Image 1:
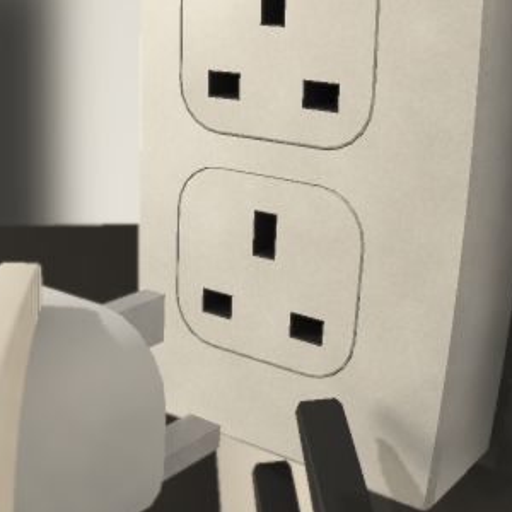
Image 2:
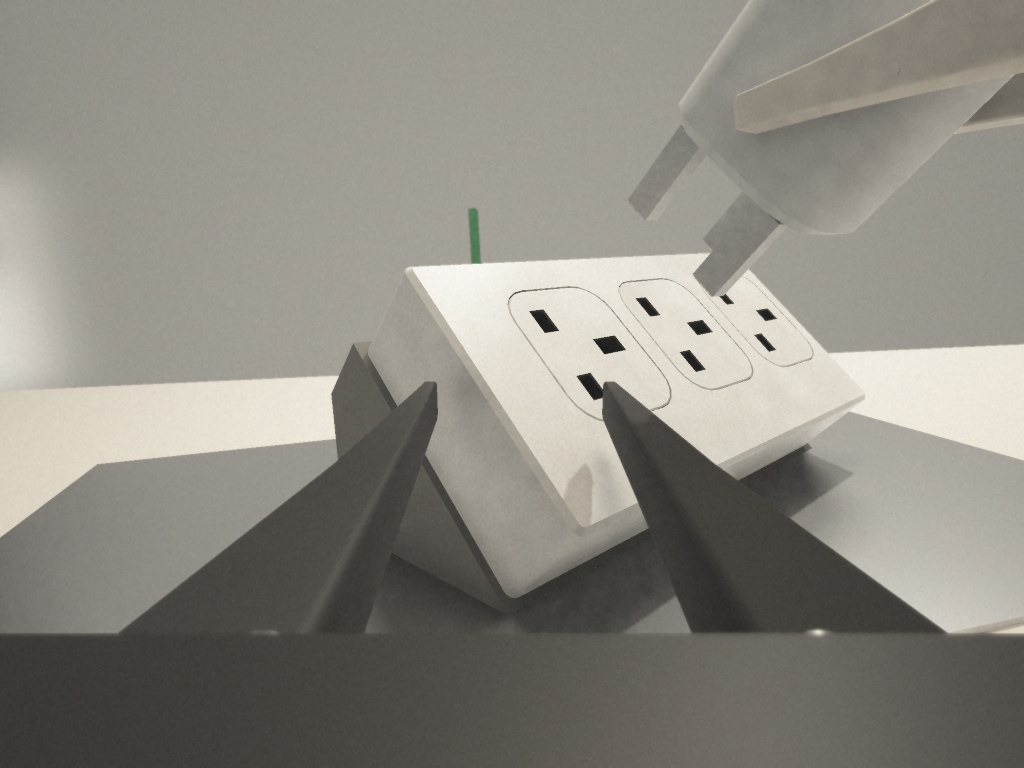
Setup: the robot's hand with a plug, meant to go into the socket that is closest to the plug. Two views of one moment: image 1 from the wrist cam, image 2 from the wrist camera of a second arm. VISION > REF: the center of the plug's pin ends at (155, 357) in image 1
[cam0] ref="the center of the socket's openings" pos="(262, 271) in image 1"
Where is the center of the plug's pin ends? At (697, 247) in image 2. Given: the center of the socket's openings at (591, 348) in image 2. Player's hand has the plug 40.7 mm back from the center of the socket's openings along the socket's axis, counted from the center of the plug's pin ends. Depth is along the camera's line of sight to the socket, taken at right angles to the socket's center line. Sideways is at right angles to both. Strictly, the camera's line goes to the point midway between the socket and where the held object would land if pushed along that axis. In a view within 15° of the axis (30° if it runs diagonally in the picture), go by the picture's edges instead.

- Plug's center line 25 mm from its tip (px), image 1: (45, 406)
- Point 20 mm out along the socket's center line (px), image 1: (201, 295)
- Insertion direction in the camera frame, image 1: [0.66, -0.29, 0.69]
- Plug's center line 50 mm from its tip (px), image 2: (893, 14)
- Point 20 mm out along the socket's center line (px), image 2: (635, 293)
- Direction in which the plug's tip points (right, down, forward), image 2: [-0.45, 0.62, 0.64]
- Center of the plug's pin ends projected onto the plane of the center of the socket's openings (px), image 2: (596, 369)
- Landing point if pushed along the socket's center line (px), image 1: (288, 297)
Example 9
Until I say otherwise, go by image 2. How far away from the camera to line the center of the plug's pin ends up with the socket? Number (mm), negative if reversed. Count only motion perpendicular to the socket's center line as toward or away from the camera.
6
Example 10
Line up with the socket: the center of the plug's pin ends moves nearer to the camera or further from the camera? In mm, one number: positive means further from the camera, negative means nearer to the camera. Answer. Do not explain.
6
